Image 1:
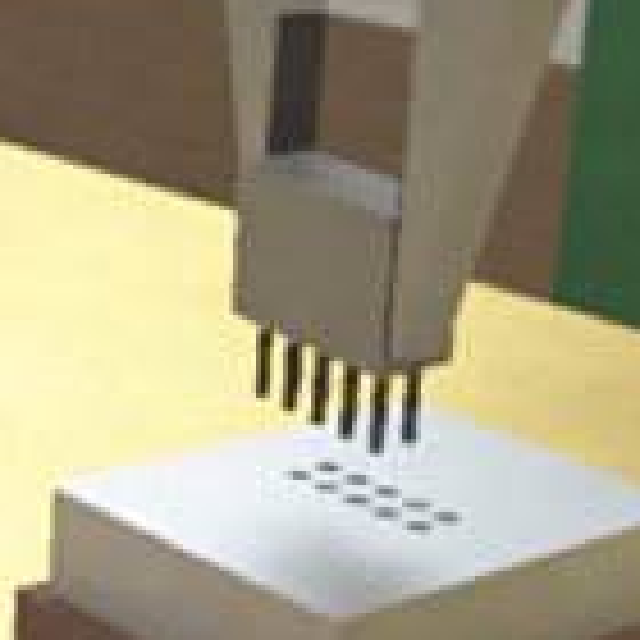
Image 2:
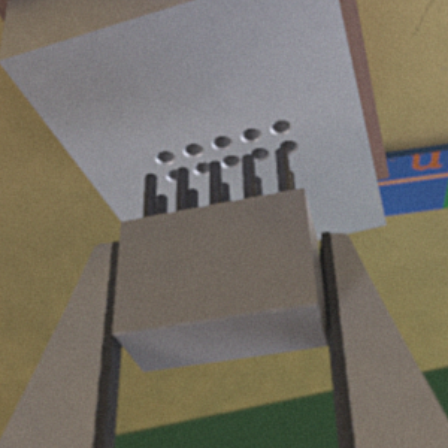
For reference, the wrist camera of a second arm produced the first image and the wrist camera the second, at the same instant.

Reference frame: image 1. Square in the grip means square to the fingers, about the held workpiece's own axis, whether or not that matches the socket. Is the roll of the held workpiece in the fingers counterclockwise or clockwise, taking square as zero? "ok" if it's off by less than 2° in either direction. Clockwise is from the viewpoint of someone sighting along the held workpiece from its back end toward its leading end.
counterclockwise
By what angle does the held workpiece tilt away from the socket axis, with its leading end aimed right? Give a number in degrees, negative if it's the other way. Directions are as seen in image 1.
1
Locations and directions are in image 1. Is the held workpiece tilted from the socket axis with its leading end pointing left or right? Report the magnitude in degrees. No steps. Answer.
right, 1°
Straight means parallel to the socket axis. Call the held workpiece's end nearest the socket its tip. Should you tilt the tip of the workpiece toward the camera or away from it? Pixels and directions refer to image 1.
toward
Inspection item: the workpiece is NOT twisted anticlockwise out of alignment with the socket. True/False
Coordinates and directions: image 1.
True
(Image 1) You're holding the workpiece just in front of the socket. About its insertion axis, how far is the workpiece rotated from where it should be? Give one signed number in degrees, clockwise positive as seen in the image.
+3°
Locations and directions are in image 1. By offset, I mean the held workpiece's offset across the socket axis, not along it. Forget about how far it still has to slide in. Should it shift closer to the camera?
No
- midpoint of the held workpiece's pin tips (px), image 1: [333, 418]
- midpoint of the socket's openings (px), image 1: [372, 495]
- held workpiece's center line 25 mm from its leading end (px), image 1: [347, 214]
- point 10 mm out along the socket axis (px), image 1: [379, 417]
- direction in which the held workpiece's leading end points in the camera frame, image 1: [-0.07, 0.94, 0.35]
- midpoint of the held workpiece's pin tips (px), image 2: [219, 175]
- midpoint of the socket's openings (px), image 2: [226, 152]
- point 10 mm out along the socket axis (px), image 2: [230, 199]
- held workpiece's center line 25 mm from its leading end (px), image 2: [222, 316]
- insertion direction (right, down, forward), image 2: [-0.06, -0.85, 0.53]
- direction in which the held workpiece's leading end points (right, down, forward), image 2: [-0.02, -0.82, 0.57]
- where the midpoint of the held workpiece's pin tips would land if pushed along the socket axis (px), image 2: [215, 123]
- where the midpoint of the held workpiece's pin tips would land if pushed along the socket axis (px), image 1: [325, 506]
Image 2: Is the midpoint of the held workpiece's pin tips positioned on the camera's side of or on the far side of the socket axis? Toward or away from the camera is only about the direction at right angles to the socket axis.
camera's side
